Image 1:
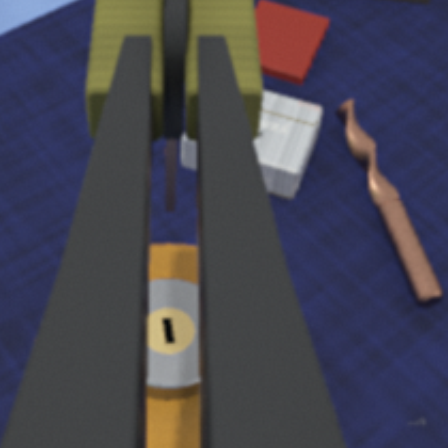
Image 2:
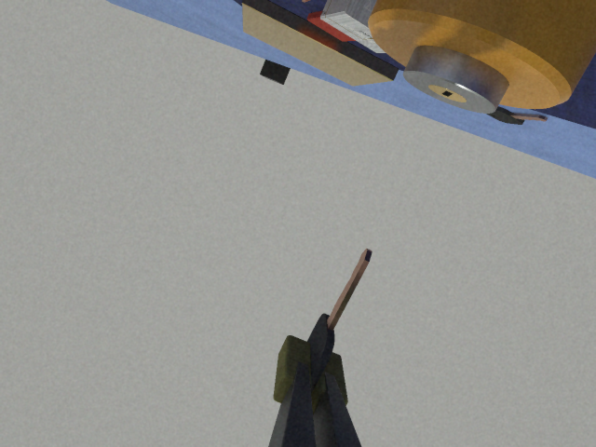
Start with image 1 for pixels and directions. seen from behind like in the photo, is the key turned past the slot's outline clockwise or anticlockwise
clockwise
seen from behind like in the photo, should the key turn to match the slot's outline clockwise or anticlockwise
anticlockwise
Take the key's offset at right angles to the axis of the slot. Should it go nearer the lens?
No
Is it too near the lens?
Yes
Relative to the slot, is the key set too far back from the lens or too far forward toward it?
Too far forward toward the lens, 2.9 mm.
